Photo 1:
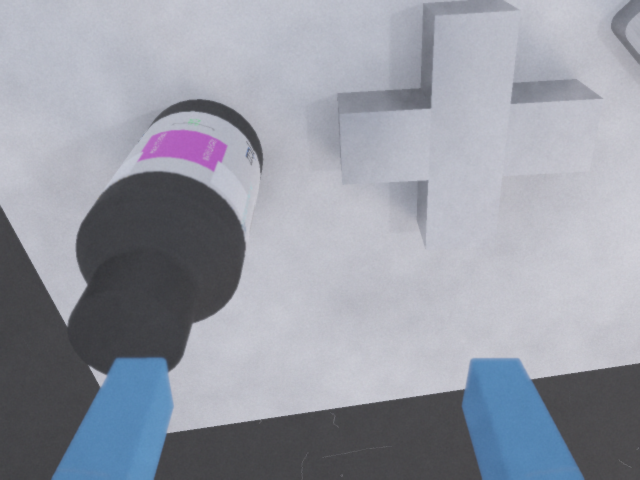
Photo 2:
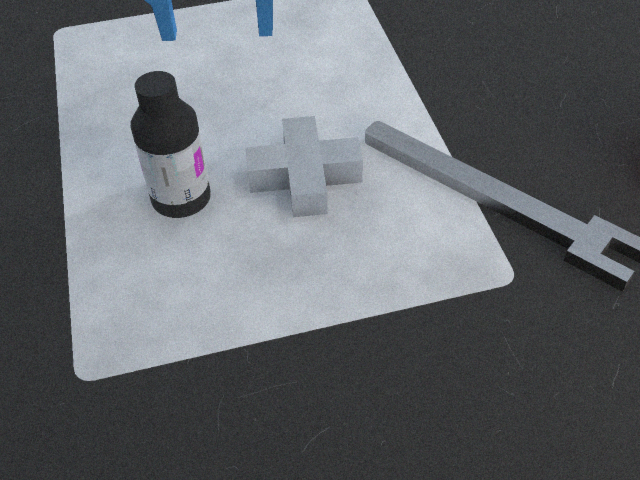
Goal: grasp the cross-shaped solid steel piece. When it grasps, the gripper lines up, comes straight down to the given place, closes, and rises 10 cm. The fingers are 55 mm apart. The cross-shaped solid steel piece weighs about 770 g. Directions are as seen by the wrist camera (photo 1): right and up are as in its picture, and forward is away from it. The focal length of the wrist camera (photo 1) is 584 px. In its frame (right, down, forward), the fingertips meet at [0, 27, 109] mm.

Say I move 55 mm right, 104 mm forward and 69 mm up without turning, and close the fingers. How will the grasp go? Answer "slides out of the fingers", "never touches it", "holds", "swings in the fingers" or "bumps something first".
bumps something first

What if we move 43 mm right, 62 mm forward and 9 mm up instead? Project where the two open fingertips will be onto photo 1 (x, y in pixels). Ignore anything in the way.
[371, 302] and [559, 302]

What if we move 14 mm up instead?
[169, 306] and [466, 305]
